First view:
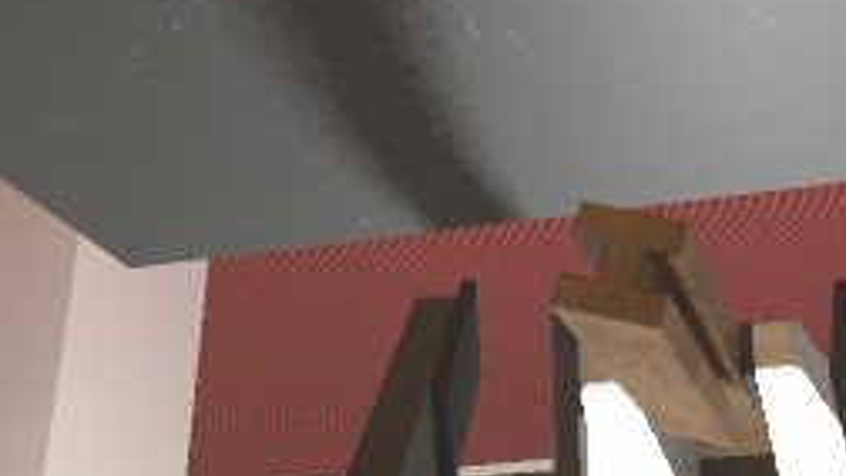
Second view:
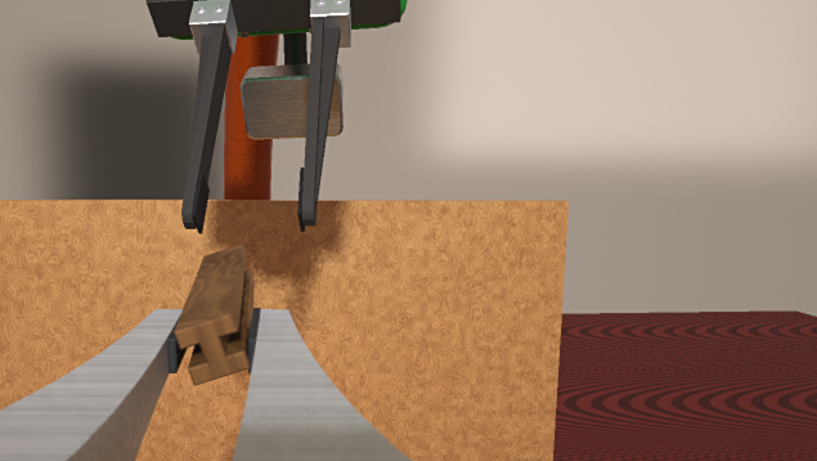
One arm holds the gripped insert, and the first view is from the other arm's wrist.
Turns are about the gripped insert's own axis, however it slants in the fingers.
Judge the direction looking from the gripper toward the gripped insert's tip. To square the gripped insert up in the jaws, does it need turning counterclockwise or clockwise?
Clockwise

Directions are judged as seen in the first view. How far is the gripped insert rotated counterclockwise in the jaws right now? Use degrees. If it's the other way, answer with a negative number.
-18

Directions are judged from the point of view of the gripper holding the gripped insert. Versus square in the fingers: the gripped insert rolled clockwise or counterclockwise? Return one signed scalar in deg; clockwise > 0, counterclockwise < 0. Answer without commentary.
-18
